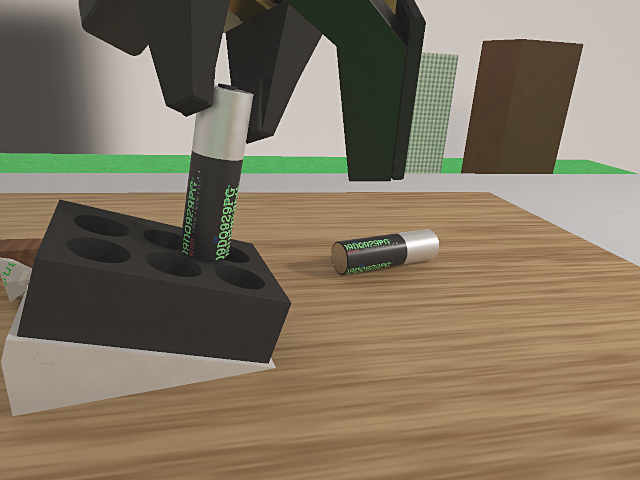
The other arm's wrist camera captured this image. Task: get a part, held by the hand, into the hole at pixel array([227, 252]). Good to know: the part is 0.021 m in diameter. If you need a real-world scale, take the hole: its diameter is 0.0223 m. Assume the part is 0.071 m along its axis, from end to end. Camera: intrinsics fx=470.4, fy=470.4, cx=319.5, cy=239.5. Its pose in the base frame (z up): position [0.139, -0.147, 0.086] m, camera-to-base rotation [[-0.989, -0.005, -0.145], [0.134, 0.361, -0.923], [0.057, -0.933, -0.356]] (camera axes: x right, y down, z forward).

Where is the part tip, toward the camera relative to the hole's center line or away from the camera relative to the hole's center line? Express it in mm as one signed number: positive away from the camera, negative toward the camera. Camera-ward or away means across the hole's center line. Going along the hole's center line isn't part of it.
-13.2

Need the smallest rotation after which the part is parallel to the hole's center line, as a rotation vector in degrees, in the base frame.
[3, -9, 0]

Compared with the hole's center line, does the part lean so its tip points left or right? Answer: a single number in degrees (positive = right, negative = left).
+9

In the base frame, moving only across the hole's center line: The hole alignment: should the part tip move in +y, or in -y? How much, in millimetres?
-y, 12.7 mm

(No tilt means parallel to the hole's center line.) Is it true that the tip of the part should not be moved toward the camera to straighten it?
No

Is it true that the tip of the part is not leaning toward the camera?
Yes

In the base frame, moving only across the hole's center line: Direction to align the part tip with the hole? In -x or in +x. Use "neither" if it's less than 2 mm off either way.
-x

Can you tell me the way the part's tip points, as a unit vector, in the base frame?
[0.15, 0.02, -0.99]
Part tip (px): (204,251)
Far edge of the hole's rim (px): (229,245)
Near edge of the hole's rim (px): (225,260)
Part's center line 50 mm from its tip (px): (220,138)
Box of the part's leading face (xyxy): [179, 242, 228, 261]
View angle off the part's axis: 68 degrees
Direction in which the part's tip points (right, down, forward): [-0.21, 0.93, 0.32]
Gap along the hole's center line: 1.7 mm
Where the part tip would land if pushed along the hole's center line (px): (203,254)
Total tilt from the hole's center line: 10 degrees
